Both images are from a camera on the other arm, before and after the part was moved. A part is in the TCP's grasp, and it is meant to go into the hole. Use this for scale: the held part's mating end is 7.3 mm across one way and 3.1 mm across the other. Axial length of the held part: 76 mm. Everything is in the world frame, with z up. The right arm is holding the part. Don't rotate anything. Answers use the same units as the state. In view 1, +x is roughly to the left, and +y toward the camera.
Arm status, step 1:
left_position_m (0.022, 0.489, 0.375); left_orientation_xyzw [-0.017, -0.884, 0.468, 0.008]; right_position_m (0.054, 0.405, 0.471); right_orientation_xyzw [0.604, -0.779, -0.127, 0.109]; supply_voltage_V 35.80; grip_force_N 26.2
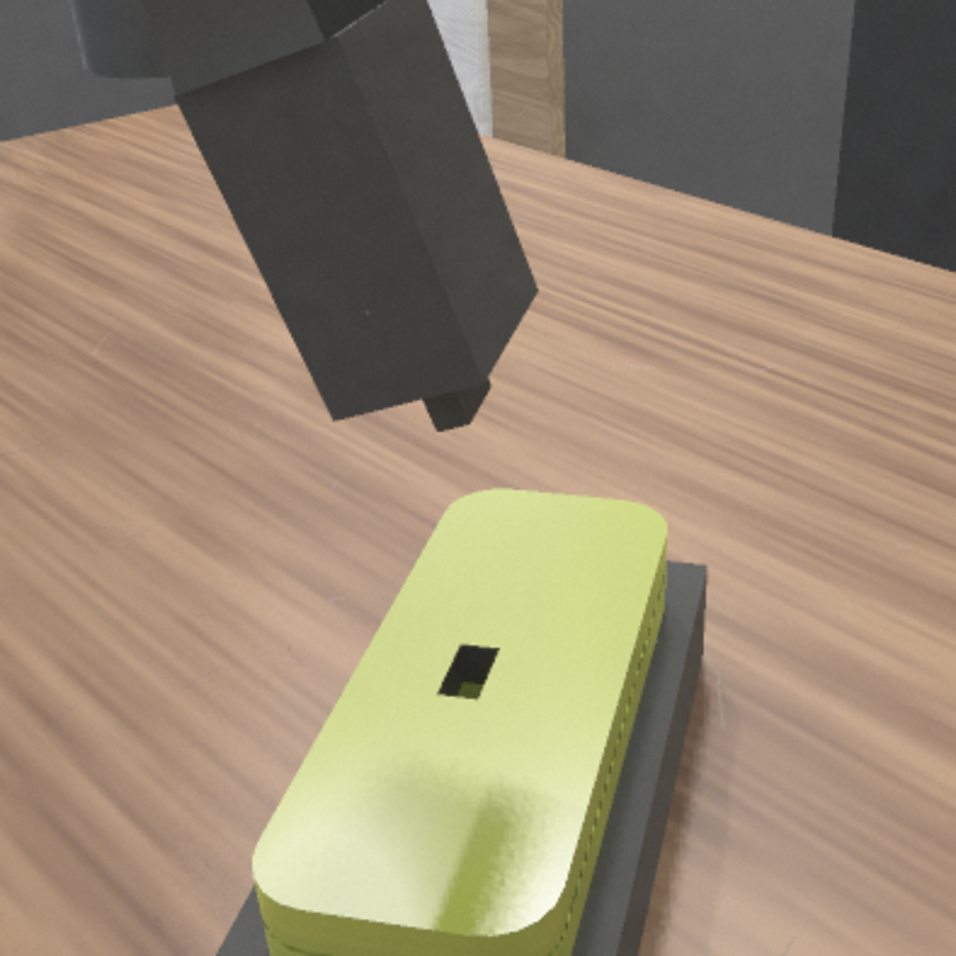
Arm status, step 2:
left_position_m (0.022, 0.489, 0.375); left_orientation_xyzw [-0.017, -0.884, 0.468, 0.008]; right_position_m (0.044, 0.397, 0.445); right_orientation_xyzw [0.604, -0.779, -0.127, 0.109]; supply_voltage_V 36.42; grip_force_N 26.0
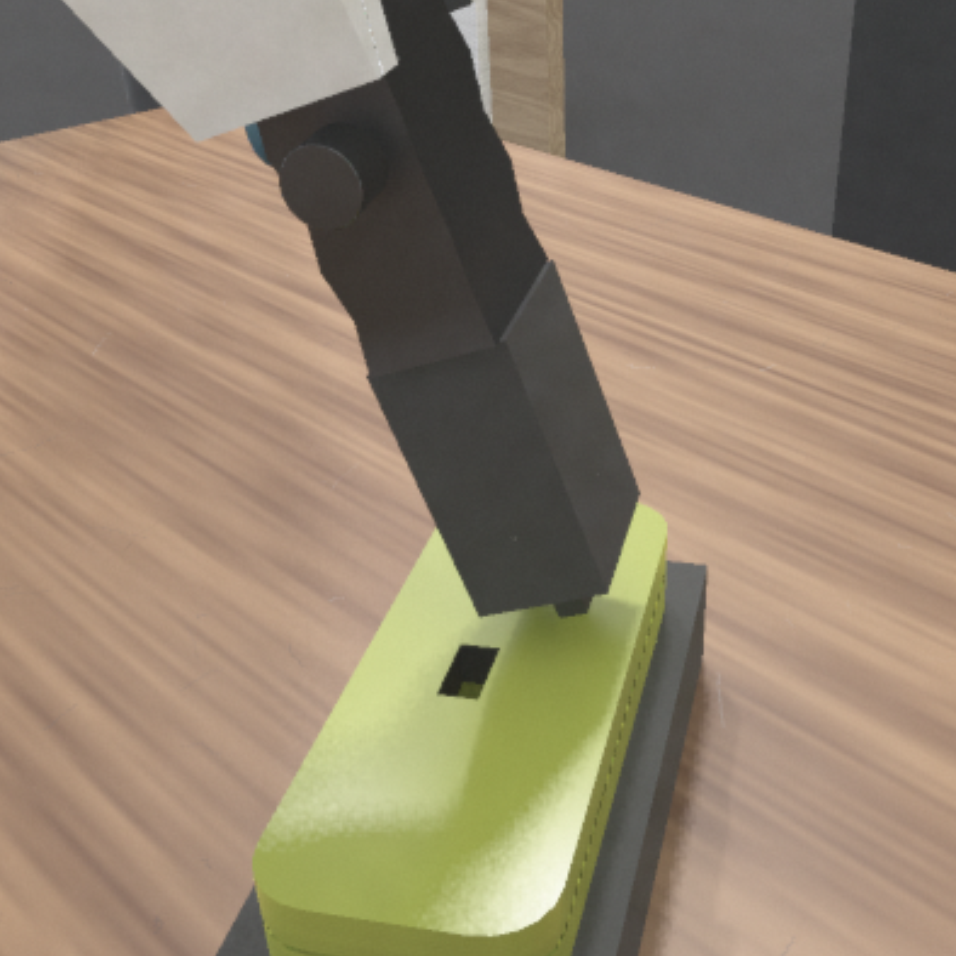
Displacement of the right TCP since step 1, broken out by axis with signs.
(-0.010, -0.008, -0.026)
